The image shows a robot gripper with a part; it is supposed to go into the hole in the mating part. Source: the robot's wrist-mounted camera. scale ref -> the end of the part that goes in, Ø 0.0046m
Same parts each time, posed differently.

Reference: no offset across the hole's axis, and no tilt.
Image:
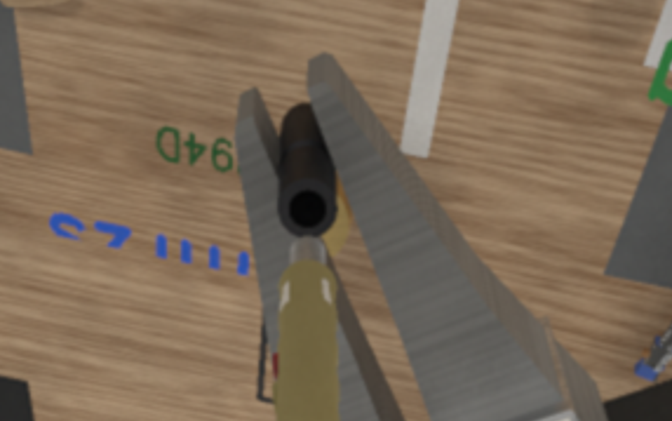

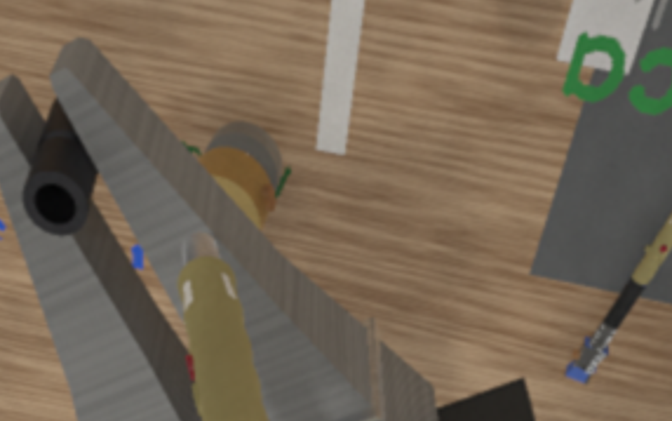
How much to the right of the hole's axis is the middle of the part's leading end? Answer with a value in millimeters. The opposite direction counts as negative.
18.3
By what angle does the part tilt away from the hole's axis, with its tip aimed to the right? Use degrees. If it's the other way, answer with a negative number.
-9.8

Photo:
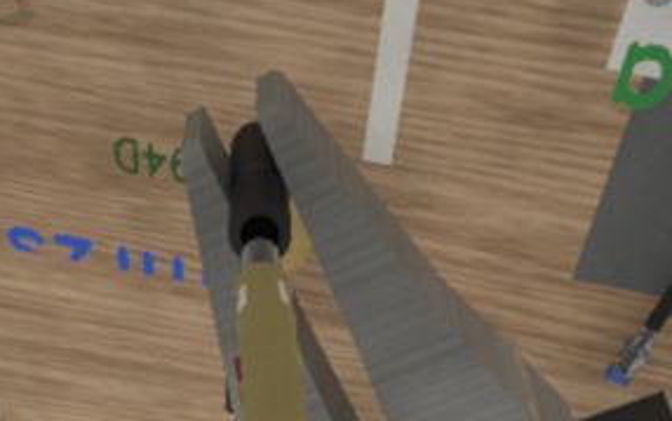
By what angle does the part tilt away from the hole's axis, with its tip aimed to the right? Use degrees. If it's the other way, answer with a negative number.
-2.6

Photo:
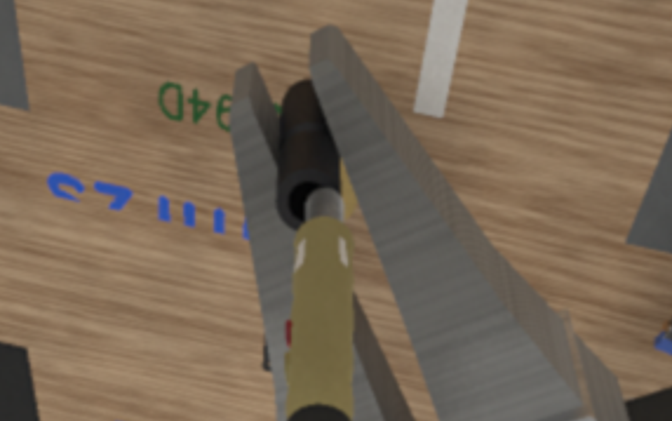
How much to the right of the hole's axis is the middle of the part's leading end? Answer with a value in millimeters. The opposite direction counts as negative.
2.1
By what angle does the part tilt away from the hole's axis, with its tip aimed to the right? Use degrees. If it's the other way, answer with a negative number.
0.8
